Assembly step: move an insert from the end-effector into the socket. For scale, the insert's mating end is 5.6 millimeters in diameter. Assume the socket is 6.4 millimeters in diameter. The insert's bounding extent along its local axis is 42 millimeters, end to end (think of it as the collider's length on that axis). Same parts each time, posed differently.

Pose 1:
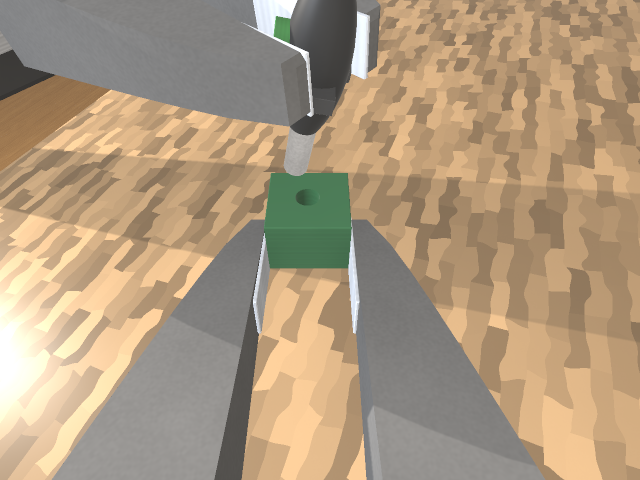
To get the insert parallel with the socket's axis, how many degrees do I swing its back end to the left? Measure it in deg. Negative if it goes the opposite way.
10
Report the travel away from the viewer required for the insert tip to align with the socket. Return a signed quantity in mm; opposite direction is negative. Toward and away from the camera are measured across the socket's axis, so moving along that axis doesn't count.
2
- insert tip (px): (295, 167)
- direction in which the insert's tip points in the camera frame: [-0.18, 0.51, 0.84]

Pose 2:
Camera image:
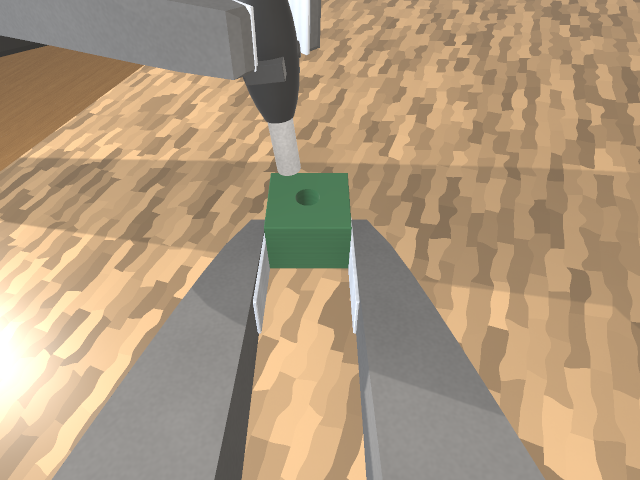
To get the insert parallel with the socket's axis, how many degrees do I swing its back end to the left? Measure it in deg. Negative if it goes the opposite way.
-6
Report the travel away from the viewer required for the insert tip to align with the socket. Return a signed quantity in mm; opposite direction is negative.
0
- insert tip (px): (289, 169)
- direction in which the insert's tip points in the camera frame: [0.11, 0.73, 0.67]

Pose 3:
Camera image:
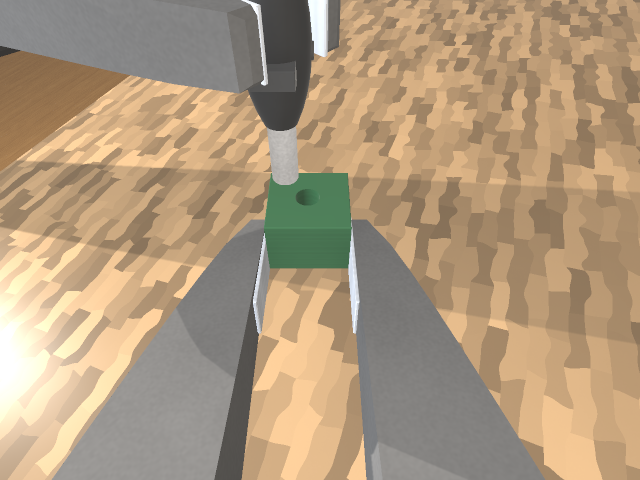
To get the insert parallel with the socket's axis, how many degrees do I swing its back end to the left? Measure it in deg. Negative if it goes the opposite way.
0
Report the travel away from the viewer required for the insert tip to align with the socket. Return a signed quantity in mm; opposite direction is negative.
9
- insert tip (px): (285, 177)
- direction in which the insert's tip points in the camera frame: [0.00, 0.66, 0.75]

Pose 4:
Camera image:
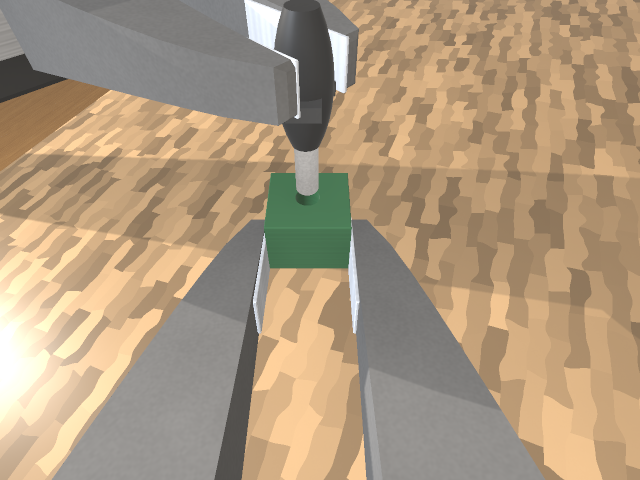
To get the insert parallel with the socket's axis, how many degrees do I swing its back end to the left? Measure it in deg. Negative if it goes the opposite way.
0
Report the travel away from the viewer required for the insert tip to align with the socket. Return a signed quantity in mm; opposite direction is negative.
0
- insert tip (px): (307, 188)
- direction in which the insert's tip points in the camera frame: [0.00, 0.66, 0.75]

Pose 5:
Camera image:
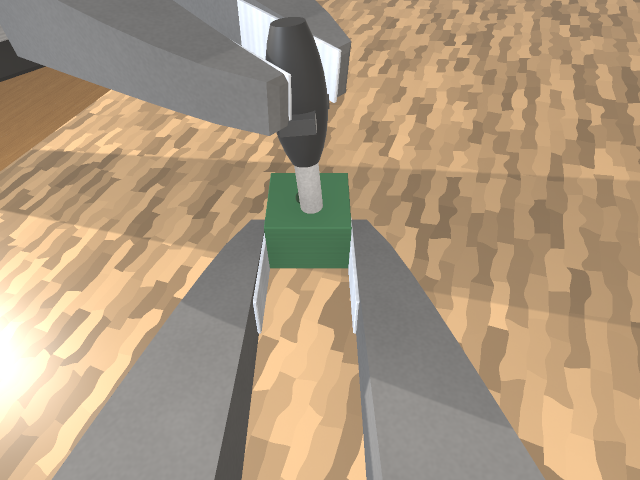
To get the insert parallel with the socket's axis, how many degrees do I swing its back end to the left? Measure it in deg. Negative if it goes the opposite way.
-5
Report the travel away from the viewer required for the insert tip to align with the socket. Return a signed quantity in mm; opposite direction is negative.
4
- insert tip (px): (311, 207)
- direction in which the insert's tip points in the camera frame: [0.09, 0.74, 0.67]

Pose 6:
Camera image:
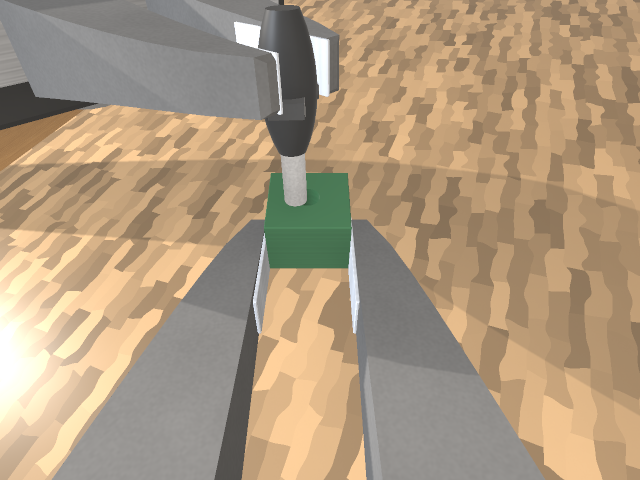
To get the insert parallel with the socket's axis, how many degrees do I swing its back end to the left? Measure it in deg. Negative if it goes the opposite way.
-1
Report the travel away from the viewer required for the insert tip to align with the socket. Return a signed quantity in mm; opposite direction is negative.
3
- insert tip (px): (296, 200)
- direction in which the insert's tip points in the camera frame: [0.02, 0.78, 0.62]

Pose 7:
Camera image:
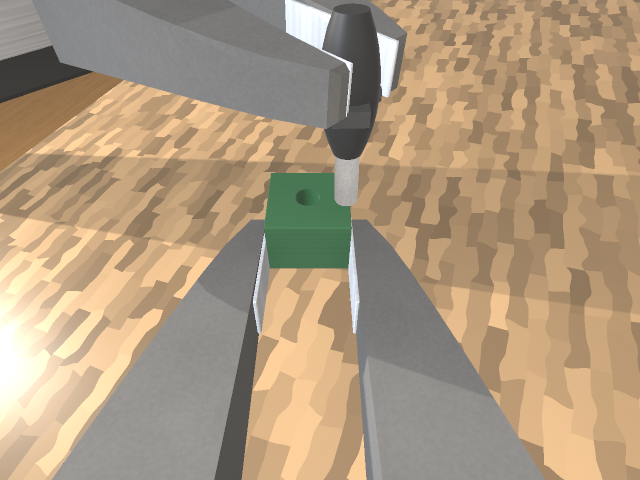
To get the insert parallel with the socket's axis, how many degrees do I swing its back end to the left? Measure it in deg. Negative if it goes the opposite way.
-1
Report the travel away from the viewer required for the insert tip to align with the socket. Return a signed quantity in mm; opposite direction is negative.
4
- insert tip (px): (345, 199)
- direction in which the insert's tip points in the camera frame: [0.02, 0.71, 0.70]

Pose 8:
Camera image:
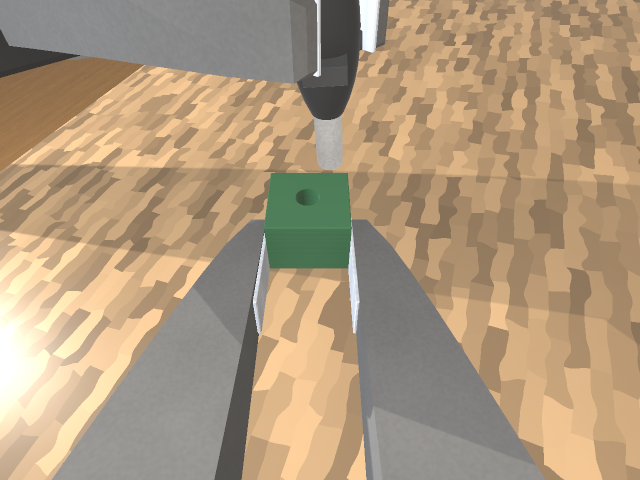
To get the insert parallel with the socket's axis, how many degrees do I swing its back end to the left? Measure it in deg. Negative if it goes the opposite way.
-3
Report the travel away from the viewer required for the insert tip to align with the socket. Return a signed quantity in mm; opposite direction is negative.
5
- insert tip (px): (330, 161)
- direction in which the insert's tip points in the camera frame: [0.06, 0.59, 0.81]
